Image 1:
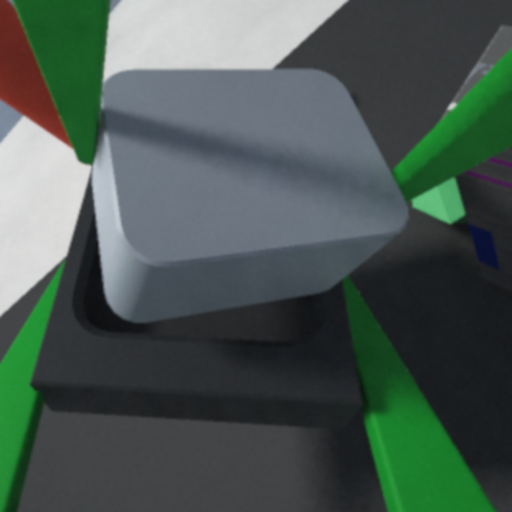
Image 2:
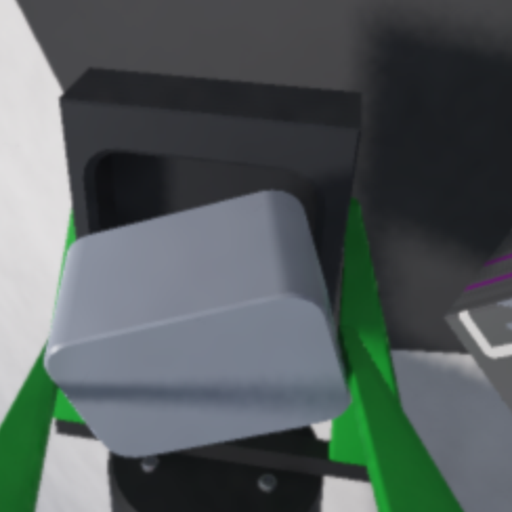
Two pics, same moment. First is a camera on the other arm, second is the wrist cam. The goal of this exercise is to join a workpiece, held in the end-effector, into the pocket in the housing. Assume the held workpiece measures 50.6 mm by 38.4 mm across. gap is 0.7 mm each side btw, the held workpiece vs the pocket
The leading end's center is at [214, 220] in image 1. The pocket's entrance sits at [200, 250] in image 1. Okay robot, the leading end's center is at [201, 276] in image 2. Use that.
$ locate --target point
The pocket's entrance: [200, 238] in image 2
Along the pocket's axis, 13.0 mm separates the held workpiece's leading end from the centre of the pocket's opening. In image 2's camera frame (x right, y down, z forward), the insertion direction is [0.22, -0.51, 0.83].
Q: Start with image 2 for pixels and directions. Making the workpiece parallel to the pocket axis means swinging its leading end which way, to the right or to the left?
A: right

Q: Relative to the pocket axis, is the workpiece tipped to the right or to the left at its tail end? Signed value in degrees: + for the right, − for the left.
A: 15

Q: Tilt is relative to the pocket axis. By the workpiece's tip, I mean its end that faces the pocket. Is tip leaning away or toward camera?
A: toward

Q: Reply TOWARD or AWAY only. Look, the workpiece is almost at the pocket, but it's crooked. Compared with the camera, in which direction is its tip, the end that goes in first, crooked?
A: TOWARD

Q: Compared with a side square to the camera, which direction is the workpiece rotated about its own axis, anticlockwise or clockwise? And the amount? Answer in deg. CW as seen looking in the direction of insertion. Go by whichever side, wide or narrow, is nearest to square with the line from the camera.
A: anticlockwise, 17 degrees

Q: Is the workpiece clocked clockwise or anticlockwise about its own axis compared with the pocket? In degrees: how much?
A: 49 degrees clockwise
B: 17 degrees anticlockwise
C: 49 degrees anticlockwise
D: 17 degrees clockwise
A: B

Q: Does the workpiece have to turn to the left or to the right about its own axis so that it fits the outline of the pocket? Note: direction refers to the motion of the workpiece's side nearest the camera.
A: right

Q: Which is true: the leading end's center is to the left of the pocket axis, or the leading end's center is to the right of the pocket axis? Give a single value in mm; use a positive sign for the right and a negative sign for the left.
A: 3.2

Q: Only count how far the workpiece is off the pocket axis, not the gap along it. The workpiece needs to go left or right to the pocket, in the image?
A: Left

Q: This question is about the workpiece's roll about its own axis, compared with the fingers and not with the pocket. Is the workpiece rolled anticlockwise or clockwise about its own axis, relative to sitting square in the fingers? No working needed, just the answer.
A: anticlockwise

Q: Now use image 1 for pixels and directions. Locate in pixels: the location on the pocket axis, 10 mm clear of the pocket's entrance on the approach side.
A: [200, 226]

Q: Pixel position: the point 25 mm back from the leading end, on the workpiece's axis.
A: [249, 155]

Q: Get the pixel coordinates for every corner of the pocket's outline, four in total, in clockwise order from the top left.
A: [109, 181], [301, 189], [319, 339], [73, 326]

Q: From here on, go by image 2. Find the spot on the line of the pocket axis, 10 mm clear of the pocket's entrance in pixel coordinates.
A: [190, 265]

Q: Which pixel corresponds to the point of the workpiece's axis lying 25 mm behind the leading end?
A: [203, 374]

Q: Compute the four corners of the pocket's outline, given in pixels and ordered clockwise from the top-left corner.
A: [88, 152], [320, 179], [303, 318], [102, 287]

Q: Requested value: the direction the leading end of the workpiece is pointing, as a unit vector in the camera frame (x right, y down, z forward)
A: [-0.02, -0.60, 0.80]

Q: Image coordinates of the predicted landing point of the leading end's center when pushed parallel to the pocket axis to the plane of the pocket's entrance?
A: [213, 241]

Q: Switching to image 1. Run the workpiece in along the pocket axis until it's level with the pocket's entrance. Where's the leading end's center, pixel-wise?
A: [213, 251]

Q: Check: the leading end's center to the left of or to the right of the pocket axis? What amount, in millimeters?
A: right, 3.2 mm

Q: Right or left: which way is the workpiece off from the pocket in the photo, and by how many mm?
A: Right, 3.2 mm
